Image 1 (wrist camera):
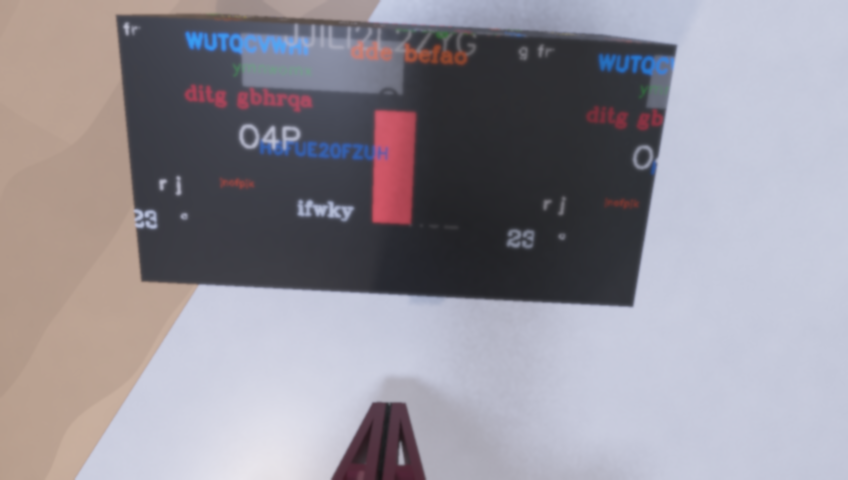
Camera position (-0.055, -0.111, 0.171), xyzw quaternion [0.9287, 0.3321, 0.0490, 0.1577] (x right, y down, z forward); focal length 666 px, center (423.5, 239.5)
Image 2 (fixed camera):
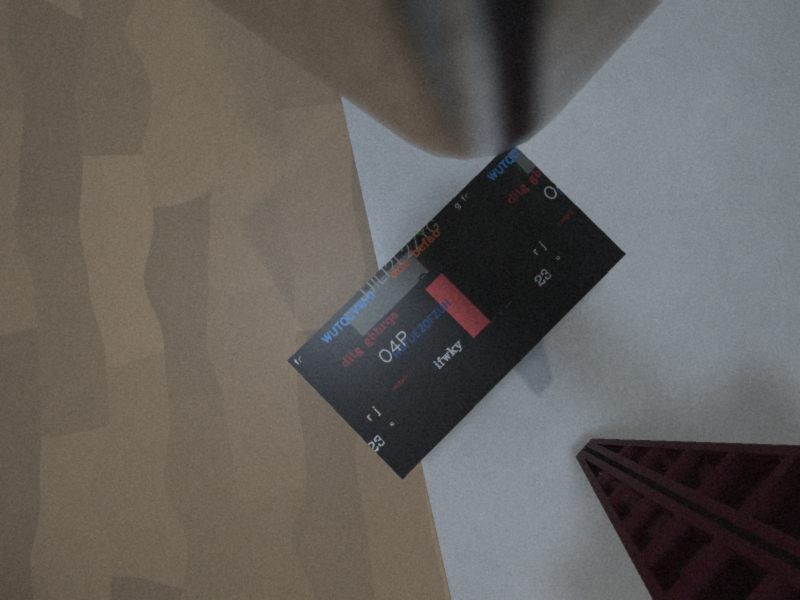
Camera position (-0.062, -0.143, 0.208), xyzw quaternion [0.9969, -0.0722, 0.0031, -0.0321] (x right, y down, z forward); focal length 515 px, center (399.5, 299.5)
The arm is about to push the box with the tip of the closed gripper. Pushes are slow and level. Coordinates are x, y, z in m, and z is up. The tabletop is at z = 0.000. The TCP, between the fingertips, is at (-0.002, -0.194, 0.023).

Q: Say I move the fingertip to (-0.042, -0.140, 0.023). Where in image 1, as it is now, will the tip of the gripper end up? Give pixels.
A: (399, 154)

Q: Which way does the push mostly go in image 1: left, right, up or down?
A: up

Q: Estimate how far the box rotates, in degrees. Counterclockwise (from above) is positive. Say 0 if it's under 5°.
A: 0

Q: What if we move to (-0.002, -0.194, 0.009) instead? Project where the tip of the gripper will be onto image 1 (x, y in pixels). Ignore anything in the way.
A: (392, 381)
